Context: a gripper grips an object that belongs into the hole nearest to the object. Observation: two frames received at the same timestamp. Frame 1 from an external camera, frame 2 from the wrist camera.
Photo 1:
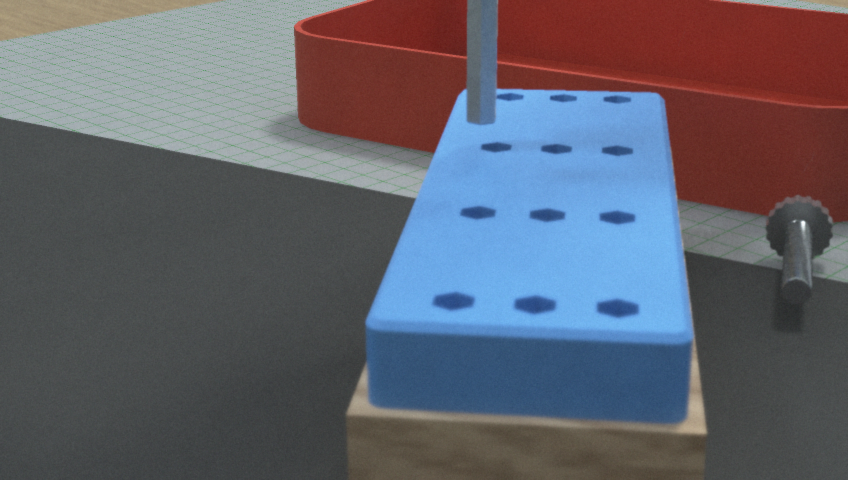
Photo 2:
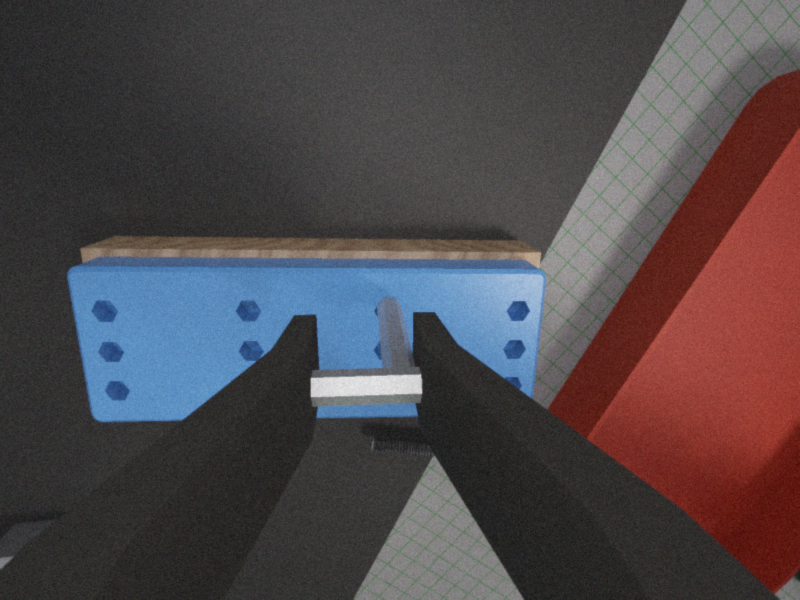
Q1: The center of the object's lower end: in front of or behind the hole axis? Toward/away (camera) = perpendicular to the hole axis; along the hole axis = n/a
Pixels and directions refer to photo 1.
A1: Behind

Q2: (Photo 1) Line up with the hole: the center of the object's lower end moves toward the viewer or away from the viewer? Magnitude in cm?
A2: Toward, 0.09 cm

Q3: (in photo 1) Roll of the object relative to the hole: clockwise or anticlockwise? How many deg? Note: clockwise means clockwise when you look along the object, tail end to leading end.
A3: Anticlockwise, 1°

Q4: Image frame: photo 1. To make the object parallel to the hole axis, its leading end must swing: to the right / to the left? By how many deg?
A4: 0°

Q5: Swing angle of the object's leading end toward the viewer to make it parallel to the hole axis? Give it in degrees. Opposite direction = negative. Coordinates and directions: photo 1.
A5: 0
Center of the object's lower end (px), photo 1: (481,121)
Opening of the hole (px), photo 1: (496,147)
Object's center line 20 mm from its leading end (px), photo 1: (482,46)
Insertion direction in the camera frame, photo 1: [0.01, 0.93, 0.36]
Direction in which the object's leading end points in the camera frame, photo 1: [0.00, 0.93, 0.36]
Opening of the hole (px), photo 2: (386,311)
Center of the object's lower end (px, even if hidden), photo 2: (389,306)
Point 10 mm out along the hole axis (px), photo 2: (387,319)
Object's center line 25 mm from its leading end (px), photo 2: (393,331)
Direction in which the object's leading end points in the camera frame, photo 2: [-0.07, -0.30, 0.95]
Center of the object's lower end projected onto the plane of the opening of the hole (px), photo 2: (388,300)
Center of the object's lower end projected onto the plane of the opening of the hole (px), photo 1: (481,146)

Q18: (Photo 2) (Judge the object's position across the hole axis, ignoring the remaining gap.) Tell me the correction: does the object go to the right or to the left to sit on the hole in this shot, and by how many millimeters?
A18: To the left, 1.3 millimeters

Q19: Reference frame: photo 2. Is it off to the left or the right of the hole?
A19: right
